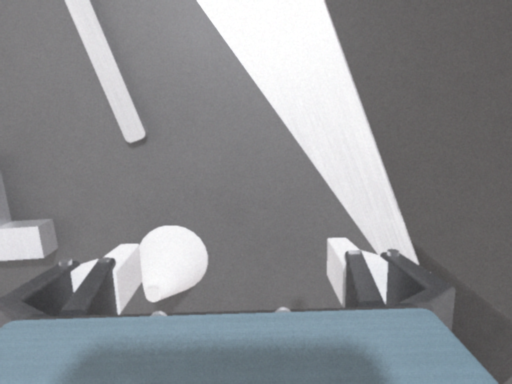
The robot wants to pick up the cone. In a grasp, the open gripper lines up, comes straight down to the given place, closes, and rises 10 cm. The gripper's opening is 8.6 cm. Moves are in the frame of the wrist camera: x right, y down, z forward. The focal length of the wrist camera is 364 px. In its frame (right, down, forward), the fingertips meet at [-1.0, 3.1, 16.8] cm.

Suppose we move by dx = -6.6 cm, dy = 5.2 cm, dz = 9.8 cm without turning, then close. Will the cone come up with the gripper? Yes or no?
No

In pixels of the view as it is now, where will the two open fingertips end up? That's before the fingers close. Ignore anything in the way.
[92, 307] and [210, 303]
